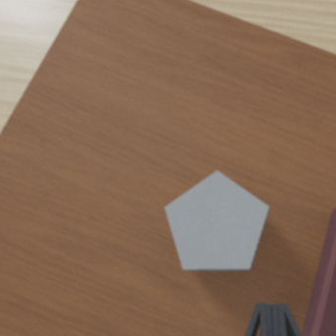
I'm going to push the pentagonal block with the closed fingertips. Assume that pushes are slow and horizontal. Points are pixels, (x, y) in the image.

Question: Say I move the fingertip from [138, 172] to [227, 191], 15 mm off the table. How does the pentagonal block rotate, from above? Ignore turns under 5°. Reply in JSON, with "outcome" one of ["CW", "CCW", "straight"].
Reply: {"outcome": "CW"}

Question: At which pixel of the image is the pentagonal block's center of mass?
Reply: [219, 227]

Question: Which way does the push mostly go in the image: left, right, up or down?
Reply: right
